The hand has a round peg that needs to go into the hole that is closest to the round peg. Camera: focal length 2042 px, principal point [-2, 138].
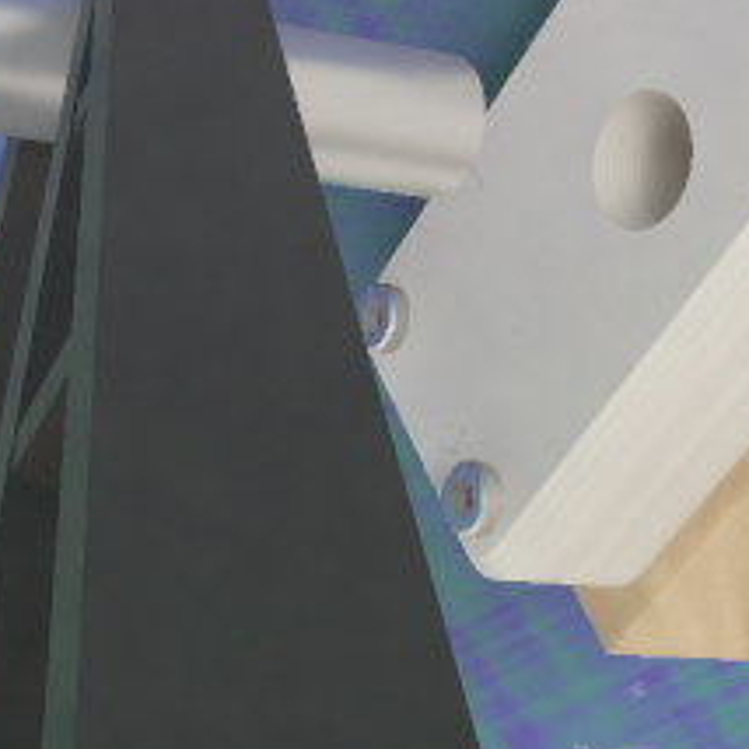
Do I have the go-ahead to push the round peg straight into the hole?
Yes. It's lined up and straight, so push it straight in.
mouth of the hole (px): [641, 159]
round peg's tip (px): [439, 126]
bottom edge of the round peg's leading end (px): [427, 198]
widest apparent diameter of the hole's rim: 143 px
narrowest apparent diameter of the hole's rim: 97 px
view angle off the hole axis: 49.3°
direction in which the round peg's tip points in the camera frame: [0.91, 0.13, 0.40]
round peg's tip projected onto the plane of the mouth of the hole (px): [641, 159]
